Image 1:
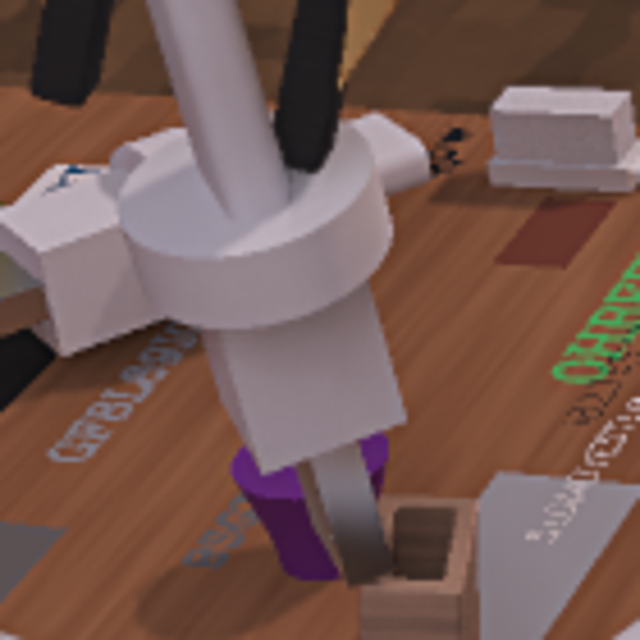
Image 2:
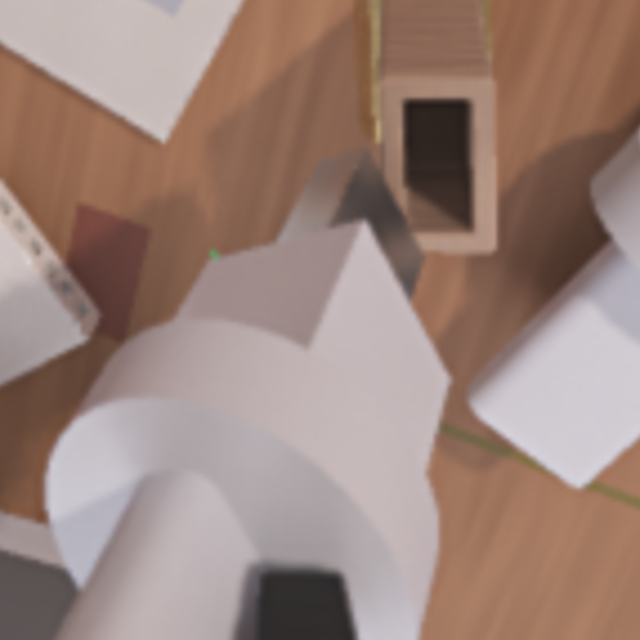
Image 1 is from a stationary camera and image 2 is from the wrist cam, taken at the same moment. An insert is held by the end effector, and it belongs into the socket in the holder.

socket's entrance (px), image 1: (419, 541)
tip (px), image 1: (354, 550)
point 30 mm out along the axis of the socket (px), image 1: (414, 321)
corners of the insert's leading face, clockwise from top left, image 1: (315, 529), (360, 513), (394, 571), (349, 589)
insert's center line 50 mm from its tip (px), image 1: (248, 193)
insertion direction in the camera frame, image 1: [-0.02, 0.85, 0.52]
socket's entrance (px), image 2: (438, 168)
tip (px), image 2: (373, 206)
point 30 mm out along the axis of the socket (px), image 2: (447, 323)
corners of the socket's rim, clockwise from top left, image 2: (400, 100), (472, 99), (474, 235), (405, 234)
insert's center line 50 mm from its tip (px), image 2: (227, 553)
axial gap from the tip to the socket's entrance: 1 mm
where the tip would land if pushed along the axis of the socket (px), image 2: (373, 202)
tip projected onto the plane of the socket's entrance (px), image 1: (355, 557)
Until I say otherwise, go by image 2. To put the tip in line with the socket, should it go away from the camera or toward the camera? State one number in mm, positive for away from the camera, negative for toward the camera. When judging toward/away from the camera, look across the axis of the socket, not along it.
-4
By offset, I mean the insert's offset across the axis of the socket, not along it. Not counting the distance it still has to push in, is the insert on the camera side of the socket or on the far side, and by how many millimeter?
On the far side, 4 mm.
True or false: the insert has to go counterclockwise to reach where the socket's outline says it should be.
False.
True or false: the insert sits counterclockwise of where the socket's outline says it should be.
True.
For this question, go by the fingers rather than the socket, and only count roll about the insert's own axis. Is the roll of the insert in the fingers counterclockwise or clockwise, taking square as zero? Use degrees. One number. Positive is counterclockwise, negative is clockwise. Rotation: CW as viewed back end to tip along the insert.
31
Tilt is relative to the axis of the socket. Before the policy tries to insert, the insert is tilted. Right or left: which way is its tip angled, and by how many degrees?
Right, 12 degrees
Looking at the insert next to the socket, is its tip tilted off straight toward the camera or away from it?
Its tip is tilted off toward the camera.
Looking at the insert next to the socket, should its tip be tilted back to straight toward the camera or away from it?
Its tip should be tilted back away from the camera.
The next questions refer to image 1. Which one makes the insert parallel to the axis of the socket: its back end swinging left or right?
right
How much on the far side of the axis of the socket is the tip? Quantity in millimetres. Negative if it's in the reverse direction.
-3
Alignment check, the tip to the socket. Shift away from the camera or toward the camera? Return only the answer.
away
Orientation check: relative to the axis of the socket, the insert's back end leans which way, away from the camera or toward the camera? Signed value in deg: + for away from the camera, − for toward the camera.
-3
